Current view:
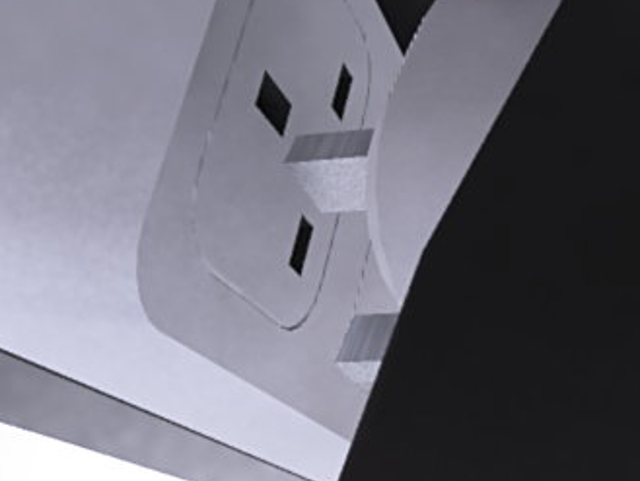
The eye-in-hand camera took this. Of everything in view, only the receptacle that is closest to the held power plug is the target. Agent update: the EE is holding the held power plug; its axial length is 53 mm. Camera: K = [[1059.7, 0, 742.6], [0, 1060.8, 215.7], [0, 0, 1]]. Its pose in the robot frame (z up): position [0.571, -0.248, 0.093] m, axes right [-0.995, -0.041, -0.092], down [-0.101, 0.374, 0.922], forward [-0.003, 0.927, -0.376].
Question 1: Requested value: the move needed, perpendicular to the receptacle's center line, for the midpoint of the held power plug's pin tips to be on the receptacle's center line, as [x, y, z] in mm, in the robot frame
[0.0, 5.3, -12.3]
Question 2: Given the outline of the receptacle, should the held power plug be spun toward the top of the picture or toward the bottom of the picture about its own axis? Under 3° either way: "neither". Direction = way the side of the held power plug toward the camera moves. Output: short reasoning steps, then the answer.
Across its tip, its midline runs from (294, 324) to (378, 129)
Matched to the receptacle, that would run from (317, 341) to (360, 108)
So it's rolled about 17° toward the top of the picture
Answer: down
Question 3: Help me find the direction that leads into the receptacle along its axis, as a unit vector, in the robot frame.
[1.00, 0.00, 0.00]
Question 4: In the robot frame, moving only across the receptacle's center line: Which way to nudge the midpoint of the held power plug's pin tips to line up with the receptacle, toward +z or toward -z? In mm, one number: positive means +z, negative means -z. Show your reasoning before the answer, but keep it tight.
Move toward the bottom of the picture ≈ -9.4 mm, along [0.00, 0.37, 0.93]
Move away from the viewer ≈ 9.6 mm, along [0.00, 0.93, -0.37]
z: -9.4 × 0.93 + 9.6 × -0.37 = -12.3 mm
Answer: -12.3
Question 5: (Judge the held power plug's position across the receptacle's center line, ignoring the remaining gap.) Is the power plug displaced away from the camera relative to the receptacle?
No
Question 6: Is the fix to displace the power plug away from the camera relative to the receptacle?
Yes
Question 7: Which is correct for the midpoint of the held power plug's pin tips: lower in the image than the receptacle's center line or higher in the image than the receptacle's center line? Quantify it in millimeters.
lower, 9.4 mm
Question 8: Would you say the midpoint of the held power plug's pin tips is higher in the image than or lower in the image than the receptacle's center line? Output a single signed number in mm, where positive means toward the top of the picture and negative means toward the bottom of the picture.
-9.4
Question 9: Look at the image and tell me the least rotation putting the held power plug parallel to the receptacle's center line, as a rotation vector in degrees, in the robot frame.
[0, 4, -15]
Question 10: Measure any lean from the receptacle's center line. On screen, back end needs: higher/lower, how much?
Lower, 9°
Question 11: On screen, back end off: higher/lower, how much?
Higher, 9°
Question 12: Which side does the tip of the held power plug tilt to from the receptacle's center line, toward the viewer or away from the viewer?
away
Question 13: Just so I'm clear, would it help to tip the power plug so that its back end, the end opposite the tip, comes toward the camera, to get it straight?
No
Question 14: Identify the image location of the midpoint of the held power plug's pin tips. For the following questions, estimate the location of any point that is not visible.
(339, 219)
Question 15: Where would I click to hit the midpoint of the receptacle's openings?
(296, 134)
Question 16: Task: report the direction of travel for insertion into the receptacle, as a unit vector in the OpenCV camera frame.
[-0.99, -0.10, 0.00]
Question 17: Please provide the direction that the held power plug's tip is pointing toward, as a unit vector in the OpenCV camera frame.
[-0.97, 0.06, 0.22]
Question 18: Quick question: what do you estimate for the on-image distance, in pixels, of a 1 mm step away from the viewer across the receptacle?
3.5
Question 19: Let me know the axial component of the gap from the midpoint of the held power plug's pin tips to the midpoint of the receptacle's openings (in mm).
9.8 mm
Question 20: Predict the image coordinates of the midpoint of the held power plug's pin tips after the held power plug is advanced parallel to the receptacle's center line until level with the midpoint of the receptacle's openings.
(252, 210)
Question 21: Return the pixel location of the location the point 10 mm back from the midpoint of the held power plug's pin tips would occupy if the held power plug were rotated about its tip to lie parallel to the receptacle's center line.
(428, 228)
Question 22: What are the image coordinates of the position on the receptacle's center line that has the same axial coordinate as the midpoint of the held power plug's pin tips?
(377, 142)
